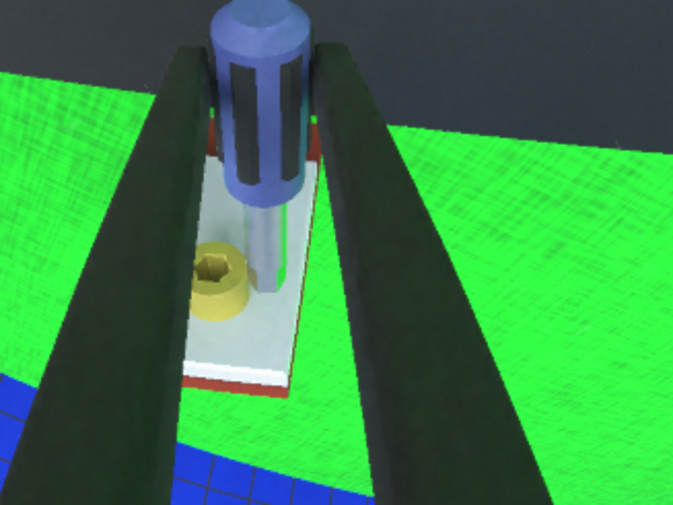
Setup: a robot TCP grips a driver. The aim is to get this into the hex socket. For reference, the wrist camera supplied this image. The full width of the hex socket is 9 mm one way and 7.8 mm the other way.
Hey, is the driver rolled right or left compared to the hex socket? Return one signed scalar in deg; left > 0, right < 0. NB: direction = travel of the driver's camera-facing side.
-9
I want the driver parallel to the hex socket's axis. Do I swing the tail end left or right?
left
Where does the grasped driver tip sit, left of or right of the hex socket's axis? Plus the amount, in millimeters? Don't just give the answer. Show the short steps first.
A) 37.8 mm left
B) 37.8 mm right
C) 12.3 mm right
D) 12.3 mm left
Tip at (267, 280), hex socket at (211, 267)
Gap along the axis ≈ 6.9 mm
Pushed straight in, it lands at (268, 297)
Its miss has a component of 52.1 px right
Scale that way ≈ 4.22 px/mm
Offset = 52.1 / 4.22 = 12.3 mm
Answer: C
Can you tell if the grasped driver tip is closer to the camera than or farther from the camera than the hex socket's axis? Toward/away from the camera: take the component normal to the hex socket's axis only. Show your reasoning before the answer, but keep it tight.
Tip at (267, 280), hex socket at (211, 267)
Gap along the axis ≈ 6.9 mm
Pushed straight in, it lands at (268, 297)
Its miss has a component of 37.2 px closer to the camera
Scale that way ≈ 3.31 px/mm
Offset = 37.2 / 3.31 = 11.2 mm
Answer: closer
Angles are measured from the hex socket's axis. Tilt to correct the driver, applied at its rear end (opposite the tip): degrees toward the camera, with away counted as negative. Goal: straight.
-6°
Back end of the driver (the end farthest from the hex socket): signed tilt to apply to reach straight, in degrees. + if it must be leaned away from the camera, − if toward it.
6°
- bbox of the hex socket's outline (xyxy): [194, 254, 229, 280]
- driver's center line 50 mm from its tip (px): (263, 127)
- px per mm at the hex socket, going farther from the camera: 3.2
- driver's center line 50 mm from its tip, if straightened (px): (251, 109)
